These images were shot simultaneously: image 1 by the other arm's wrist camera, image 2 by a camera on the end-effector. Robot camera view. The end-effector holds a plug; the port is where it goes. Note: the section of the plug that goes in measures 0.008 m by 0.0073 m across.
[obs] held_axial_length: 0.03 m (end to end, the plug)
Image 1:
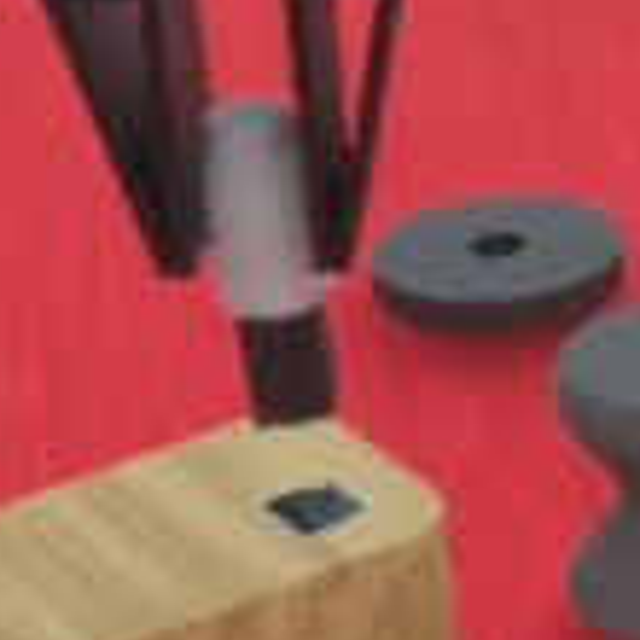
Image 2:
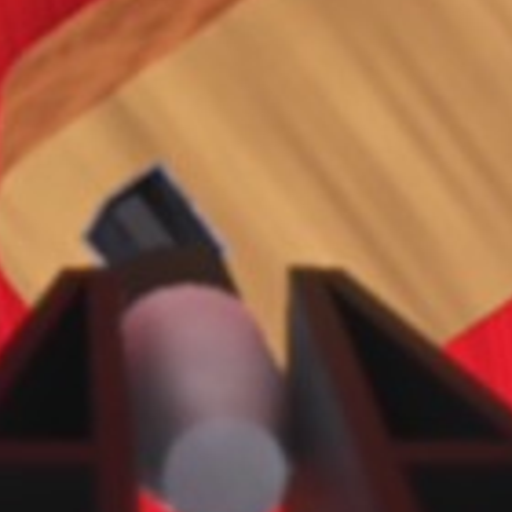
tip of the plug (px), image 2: x=166, y=298
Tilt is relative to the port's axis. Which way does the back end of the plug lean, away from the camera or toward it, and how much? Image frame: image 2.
Toward the camera, 2 degrees.
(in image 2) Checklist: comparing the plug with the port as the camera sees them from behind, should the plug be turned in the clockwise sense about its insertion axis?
No
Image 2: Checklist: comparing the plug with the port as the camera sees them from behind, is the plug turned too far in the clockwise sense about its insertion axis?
Yes
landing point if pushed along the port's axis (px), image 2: x=158, y=247
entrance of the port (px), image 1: x=315, y=508
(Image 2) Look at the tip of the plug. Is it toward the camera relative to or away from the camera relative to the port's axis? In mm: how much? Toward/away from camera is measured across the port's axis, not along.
away, 1 mm
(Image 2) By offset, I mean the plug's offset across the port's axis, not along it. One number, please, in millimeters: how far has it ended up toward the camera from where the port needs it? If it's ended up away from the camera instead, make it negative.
-1 mm
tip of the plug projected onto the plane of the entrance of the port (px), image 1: x=309, y=503
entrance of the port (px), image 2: x=149, y=237
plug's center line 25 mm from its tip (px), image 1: x=254, y=162
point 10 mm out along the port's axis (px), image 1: x=304, y=414
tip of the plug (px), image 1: x=298, y=406
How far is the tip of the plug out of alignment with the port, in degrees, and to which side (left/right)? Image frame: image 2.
3 degrees, left
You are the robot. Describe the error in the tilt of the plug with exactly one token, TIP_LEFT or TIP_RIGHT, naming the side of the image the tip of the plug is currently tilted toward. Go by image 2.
TIP_LEFT
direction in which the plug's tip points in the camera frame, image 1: [0.17, 0.82, 0.55]
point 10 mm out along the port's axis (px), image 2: x=156, y=284
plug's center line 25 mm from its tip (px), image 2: x=212, y=440
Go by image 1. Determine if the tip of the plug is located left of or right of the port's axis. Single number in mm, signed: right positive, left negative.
-1
